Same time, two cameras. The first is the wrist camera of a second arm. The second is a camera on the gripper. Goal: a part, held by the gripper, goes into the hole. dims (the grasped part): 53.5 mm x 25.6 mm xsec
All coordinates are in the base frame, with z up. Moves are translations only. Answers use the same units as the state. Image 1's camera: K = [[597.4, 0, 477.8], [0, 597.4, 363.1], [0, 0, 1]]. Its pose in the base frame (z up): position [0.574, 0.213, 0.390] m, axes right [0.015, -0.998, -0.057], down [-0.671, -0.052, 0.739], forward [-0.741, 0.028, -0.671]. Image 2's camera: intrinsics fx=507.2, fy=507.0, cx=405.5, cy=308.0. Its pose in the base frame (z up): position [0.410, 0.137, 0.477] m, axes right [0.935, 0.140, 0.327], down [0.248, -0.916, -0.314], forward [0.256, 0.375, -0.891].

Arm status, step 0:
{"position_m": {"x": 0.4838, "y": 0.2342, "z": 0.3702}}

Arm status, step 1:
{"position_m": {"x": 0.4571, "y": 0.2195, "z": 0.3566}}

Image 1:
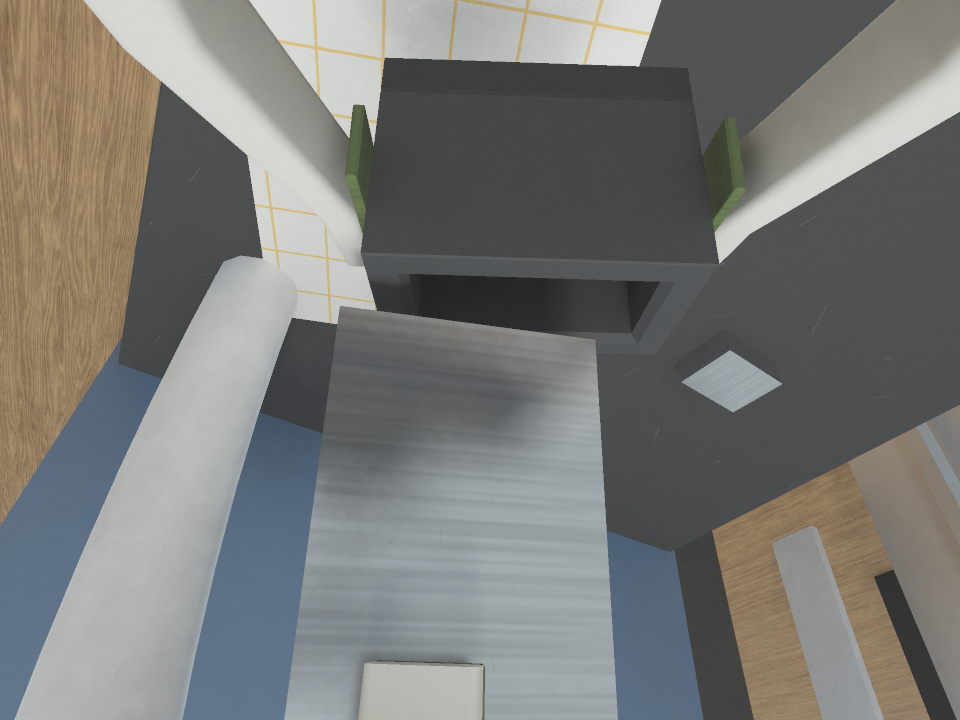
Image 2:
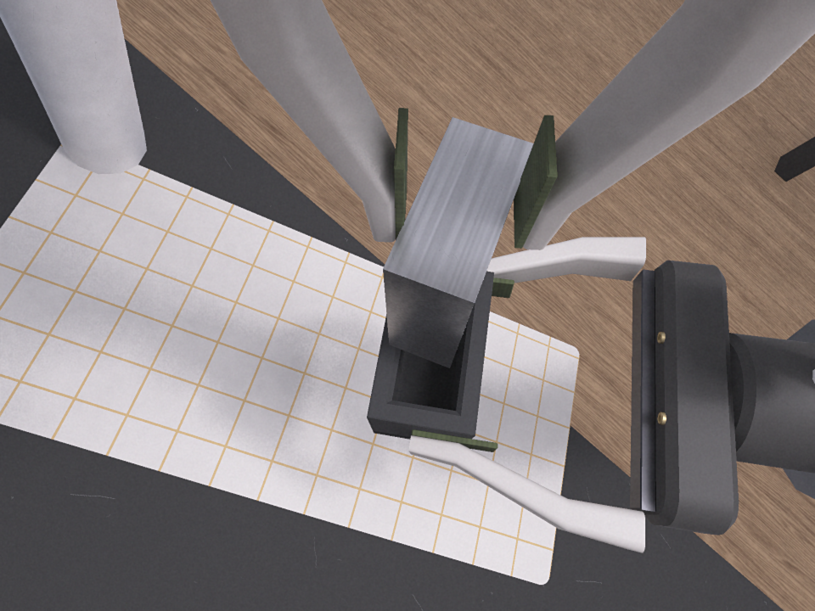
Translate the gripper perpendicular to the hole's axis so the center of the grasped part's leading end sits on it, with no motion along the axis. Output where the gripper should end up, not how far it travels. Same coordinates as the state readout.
{"x": 0.4561, "y": 0.2038, "z": 0.3557}

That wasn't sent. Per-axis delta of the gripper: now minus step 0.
{"x": -0.0267, "y": -0.0147, "z": -0.0136}

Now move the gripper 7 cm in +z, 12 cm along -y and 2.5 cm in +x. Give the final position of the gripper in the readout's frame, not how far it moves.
{"x": 0.4821, "y": 0.0995, "z": 0.4266}
